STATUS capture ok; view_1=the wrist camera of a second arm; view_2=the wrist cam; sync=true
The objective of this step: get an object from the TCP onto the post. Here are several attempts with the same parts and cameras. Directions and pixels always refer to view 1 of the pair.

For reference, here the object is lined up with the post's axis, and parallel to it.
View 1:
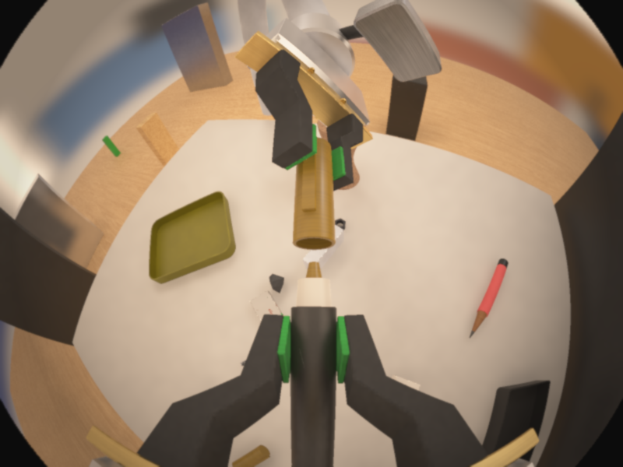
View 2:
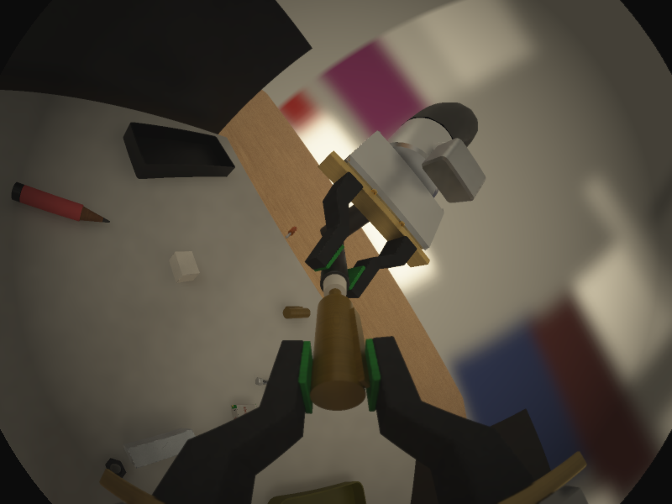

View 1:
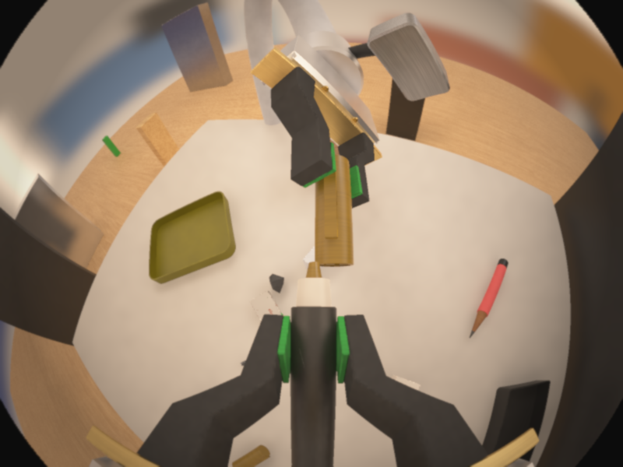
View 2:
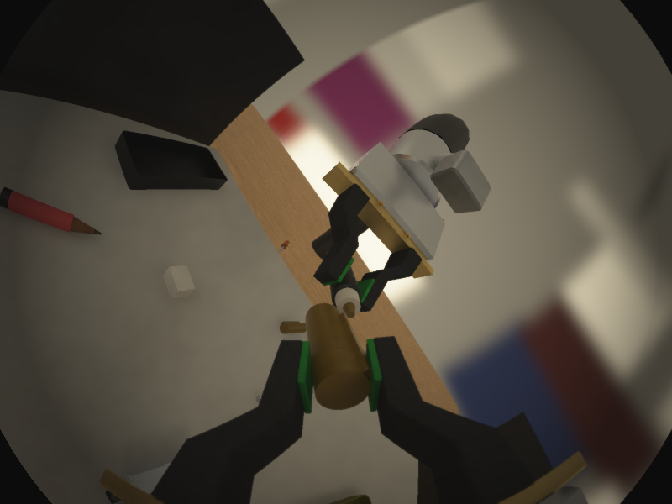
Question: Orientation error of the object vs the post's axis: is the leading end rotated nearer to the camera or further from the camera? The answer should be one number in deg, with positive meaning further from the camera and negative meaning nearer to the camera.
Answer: 8
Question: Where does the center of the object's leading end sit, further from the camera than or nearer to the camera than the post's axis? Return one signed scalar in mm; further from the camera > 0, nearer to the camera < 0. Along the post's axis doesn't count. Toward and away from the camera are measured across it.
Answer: 12.0
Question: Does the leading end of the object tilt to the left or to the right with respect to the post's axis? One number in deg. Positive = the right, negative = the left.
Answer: 0
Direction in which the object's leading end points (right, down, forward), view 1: [-0.01, 0.97, -0.23]

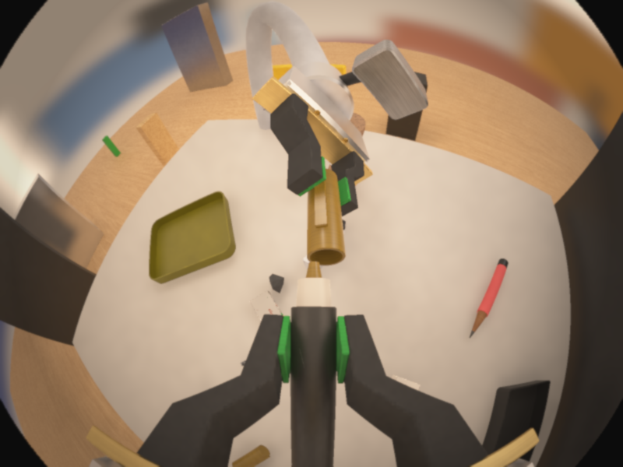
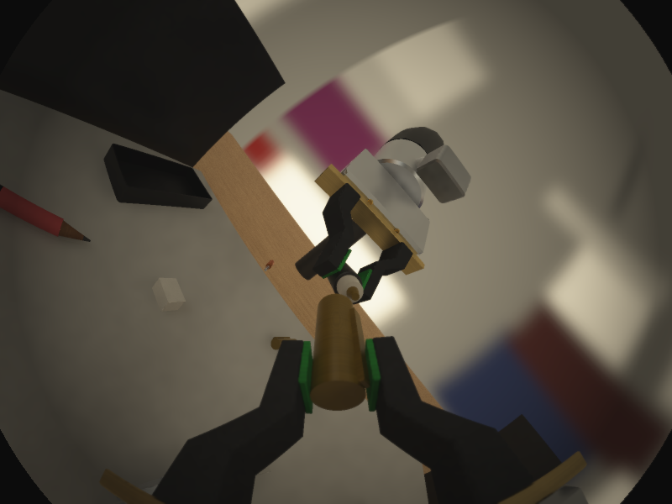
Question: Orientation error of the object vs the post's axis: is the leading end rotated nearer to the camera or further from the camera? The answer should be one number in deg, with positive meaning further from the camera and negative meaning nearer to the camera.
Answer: -13
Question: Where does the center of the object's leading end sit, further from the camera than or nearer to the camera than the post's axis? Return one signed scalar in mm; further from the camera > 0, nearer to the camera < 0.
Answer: 11.4
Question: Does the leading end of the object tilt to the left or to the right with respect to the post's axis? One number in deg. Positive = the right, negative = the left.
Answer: 1
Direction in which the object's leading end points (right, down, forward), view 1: [0.00, 0.83, -0.56]

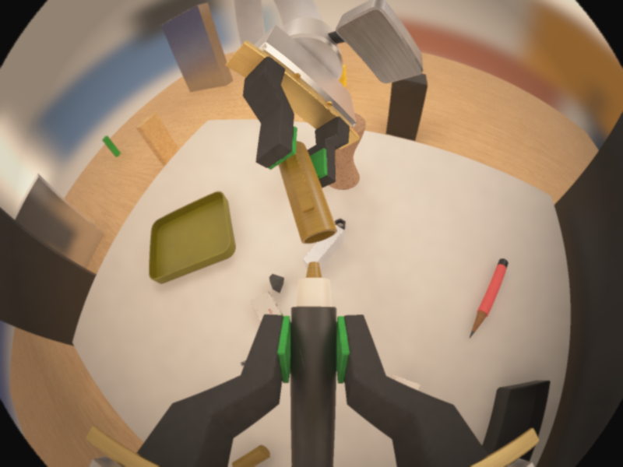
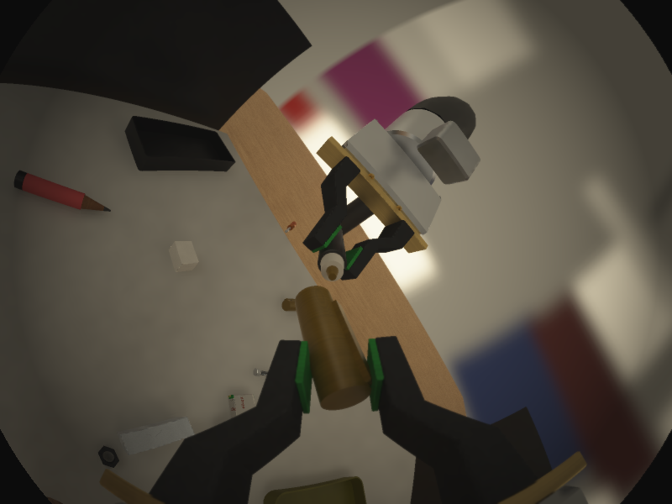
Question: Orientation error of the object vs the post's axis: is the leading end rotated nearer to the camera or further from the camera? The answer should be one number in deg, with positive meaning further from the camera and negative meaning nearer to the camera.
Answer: 5
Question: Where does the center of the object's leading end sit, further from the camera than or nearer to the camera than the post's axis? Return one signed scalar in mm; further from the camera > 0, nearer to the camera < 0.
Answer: 10.9
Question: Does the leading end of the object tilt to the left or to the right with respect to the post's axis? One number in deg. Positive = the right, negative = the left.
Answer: 18
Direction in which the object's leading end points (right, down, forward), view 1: [0.30, 0.91, -0.28]
